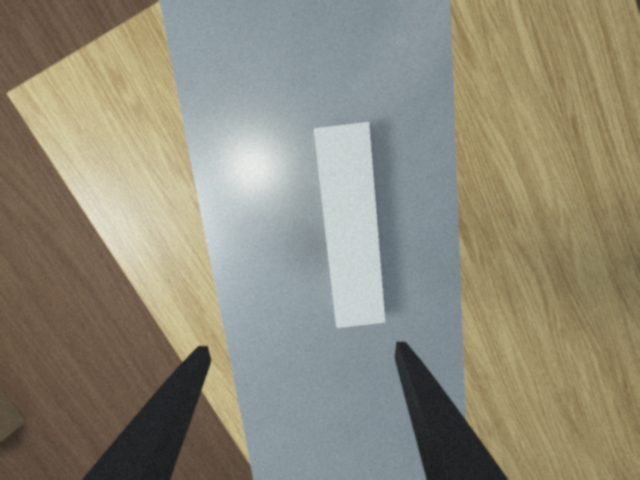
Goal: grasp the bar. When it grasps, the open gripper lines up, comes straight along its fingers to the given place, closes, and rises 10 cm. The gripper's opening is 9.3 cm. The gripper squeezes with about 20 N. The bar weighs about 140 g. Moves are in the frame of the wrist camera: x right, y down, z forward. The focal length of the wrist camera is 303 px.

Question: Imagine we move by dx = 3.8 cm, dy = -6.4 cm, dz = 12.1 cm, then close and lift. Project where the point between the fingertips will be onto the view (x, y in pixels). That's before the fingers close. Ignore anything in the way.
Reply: (352, 230)

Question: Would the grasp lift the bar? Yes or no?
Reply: Yes

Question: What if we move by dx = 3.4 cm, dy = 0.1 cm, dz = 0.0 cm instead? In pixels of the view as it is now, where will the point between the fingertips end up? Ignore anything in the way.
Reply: (370, 353)

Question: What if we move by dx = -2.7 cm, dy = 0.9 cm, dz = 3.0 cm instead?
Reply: (260, 347)

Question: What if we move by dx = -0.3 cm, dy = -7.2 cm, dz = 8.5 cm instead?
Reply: (304, 219)

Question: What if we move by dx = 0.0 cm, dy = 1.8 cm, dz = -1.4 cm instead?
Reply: (300, 400)

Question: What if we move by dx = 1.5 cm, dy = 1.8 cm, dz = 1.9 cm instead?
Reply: (330, 369)

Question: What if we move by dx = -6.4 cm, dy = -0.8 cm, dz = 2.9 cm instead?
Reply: (198, 320)

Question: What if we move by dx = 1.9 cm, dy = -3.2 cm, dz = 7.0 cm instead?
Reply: (333, 272)
